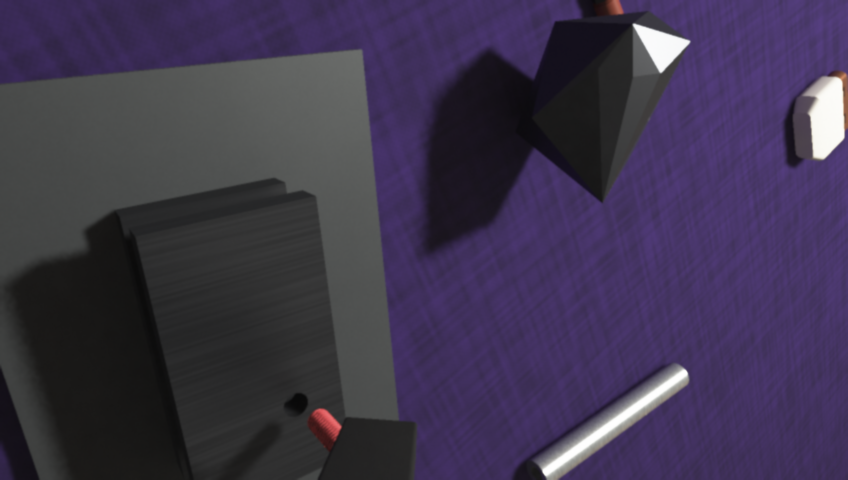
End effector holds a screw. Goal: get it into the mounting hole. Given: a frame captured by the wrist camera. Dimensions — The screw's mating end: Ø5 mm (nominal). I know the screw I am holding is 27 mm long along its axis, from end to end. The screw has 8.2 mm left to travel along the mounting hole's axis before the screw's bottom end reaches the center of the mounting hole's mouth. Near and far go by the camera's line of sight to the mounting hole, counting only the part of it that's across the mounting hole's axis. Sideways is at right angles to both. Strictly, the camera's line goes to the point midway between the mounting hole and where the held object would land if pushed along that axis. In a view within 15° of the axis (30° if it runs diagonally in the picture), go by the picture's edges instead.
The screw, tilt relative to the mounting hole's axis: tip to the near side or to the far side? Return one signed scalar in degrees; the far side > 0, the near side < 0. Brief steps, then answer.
If it were straight, the screw would be seen about 39° from end-on
It's seen about 42° from end-on
Its tail end leans 42 - 39 = 3° to the far side, so its tip points to the near side
So: -3
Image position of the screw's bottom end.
(317, 419)
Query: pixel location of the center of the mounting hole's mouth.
(296, 405)
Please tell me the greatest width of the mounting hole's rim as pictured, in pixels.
28 px
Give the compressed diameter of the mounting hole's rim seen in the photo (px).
21 px
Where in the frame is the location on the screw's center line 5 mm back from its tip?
(328, 431)
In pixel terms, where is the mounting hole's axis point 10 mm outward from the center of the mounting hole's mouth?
(315, 427)
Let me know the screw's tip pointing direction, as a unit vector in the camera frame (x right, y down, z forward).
[-0.58, -0.27, 0.77]
